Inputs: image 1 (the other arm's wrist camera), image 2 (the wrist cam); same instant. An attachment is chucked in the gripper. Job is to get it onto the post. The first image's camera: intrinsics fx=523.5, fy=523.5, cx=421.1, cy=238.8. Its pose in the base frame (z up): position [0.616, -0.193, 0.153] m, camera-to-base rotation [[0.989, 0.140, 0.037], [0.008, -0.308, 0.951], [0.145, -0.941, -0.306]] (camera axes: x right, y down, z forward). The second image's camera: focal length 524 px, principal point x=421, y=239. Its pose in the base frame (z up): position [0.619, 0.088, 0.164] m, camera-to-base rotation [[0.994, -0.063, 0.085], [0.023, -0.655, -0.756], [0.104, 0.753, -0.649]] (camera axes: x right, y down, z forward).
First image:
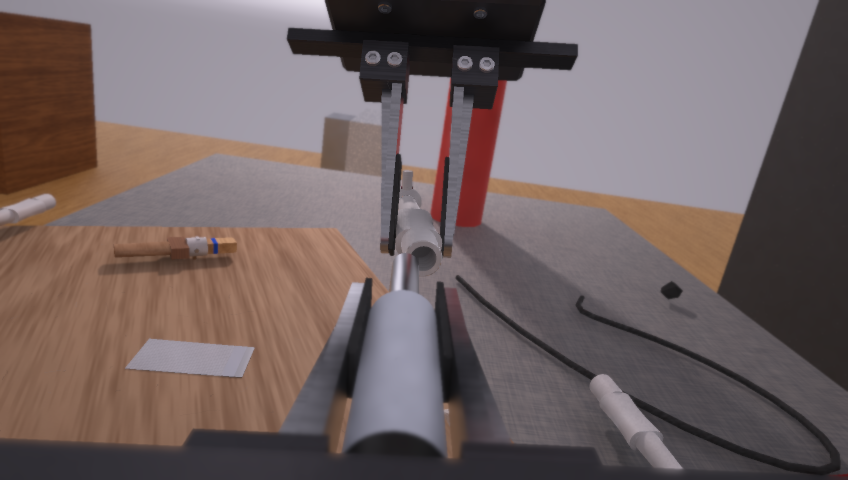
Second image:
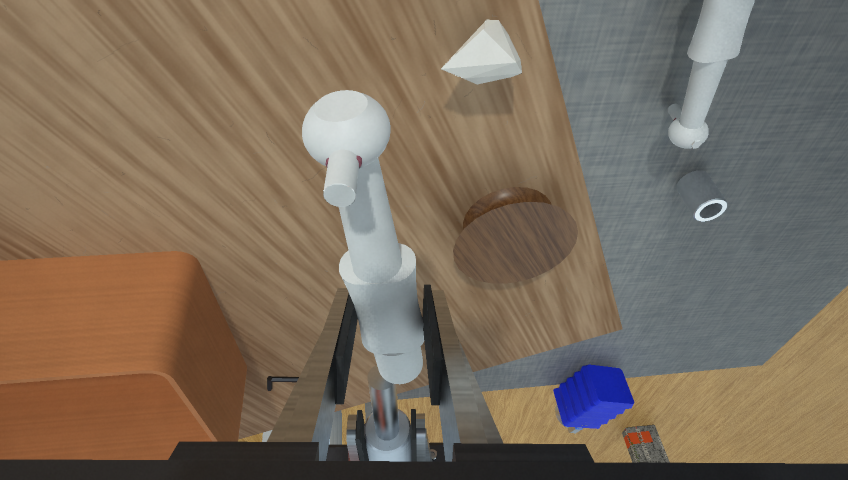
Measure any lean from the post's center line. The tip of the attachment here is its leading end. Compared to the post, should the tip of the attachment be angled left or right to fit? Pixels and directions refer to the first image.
Left.
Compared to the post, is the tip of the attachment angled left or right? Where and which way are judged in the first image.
Right.
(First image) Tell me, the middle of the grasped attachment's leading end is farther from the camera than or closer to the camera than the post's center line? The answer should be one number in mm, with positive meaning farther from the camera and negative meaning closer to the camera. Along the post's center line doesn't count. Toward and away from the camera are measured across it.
0.4
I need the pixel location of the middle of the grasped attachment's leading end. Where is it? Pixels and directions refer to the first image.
x=423, y=258
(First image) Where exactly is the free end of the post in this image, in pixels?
x=405, y=265
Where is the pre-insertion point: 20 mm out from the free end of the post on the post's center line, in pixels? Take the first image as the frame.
x=406, y=244
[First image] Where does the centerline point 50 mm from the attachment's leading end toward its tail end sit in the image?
x=410, y=217
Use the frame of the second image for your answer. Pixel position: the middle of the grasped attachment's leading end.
x=400, y=363
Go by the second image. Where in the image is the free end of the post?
x=381, y=376
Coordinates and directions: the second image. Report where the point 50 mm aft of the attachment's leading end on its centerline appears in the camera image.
x=371, y=240
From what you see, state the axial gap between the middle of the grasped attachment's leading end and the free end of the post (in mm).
7.1 mm
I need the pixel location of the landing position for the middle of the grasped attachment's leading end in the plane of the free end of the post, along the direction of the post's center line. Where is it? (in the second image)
x=401, y=376
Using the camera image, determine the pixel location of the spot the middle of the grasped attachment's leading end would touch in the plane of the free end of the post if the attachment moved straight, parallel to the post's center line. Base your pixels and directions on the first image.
x=423, y=266
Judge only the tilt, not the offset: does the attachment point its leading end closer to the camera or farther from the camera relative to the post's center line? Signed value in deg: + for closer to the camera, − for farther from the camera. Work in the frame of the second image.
1
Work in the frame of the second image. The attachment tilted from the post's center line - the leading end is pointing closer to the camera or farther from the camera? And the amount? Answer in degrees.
closer, 1 degree
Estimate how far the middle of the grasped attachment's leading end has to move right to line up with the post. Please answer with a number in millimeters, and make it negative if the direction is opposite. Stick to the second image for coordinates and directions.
-5.4
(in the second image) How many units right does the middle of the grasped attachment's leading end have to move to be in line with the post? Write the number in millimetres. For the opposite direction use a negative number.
-5.4
